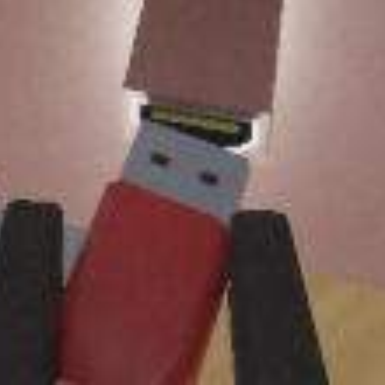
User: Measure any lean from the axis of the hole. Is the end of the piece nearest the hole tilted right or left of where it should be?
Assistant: right
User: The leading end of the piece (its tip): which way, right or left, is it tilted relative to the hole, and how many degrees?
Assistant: Right, 10°
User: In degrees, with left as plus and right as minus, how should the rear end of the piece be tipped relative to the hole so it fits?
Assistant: -10°
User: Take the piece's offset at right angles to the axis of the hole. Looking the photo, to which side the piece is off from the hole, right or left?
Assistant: Right
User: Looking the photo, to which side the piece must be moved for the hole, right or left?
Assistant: Left
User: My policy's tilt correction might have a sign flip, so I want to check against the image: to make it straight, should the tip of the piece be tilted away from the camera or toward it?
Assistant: The tip should be tilted away from the camera.
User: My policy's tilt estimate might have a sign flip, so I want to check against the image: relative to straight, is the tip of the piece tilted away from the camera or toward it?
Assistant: The tip is tilted toward the camera.
